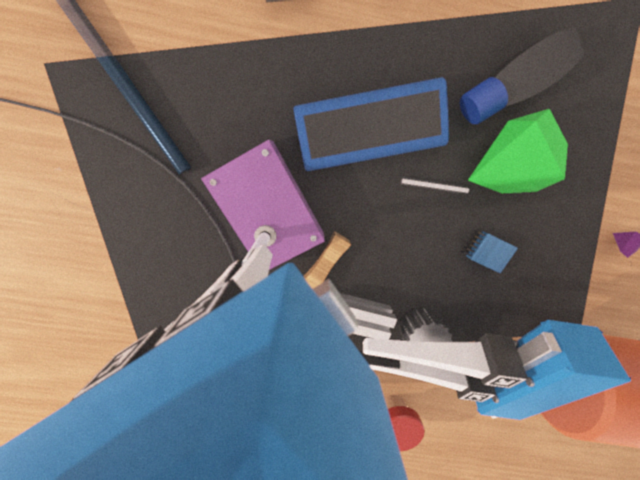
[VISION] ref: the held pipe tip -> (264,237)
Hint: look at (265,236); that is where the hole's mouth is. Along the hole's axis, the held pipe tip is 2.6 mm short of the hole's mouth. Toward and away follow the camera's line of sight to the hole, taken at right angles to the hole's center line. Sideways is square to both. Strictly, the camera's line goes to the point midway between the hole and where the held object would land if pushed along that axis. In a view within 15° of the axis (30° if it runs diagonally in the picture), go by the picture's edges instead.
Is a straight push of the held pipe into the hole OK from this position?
Yes. It's lined up and straight, so push it straight in.
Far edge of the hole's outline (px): (262,241)
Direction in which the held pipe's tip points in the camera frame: [-0.02, -0.29, 0.96]
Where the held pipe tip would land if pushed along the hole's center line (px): (265,236)
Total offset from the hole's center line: 0 mm
